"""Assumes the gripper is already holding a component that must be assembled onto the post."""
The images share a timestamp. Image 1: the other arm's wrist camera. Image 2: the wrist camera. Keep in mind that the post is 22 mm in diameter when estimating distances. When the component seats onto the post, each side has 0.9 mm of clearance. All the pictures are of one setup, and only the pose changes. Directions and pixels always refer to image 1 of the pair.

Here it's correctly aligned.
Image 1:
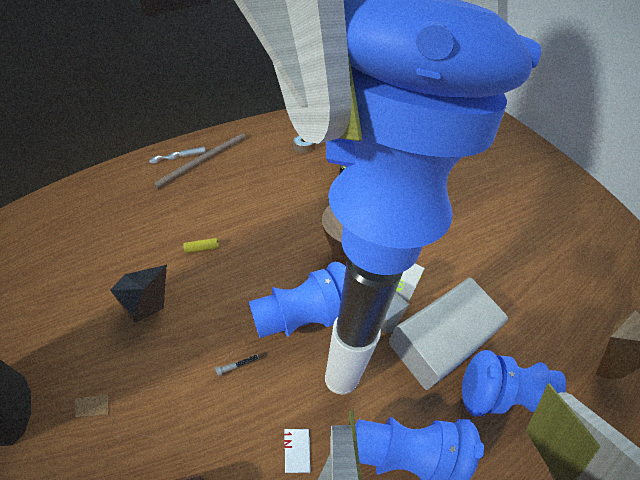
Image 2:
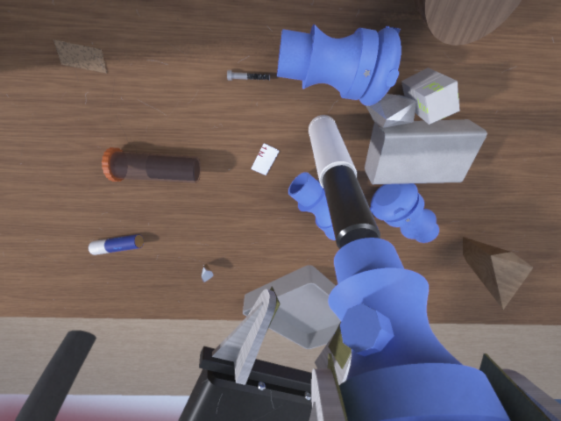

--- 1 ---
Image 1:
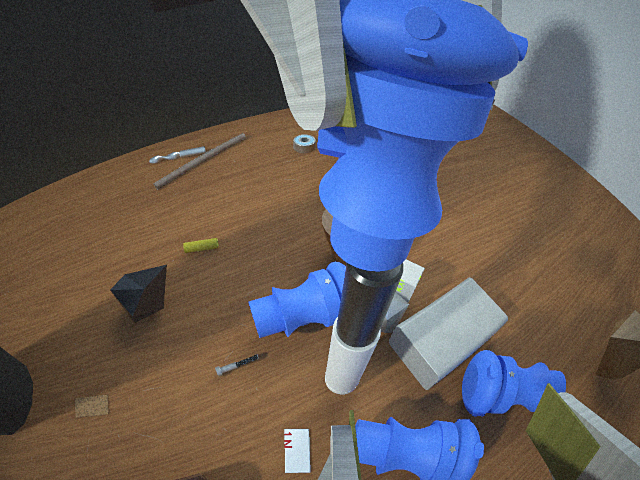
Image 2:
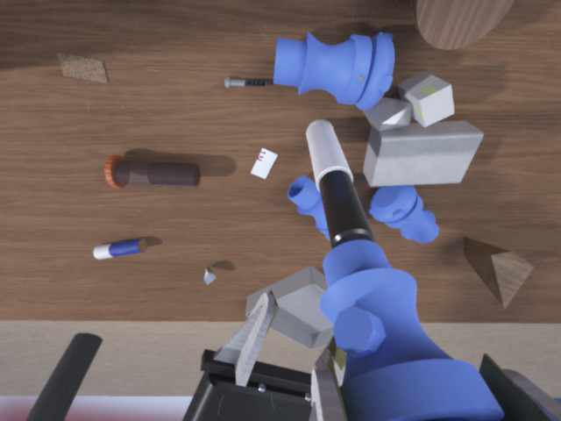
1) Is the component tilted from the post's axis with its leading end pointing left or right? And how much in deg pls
left, 2°

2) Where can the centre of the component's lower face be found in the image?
(370,240)
